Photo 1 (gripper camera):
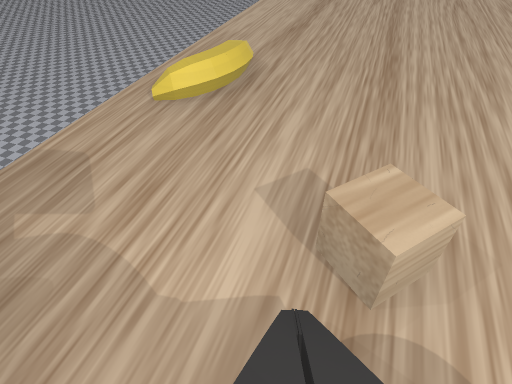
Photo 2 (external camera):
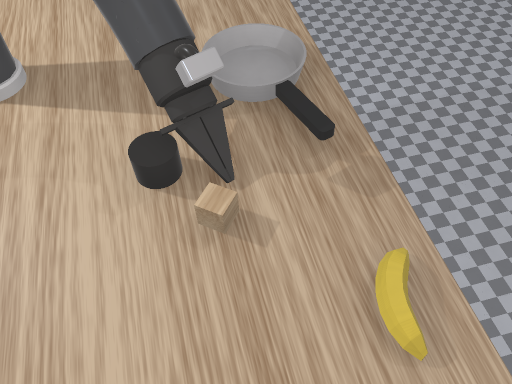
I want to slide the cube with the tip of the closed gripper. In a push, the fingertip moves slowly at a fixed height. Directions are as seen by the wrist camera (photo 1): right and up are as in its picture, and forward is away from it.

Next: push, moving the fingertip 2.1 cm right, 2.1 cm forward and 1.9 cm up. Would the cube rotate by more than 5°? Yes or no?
Yes
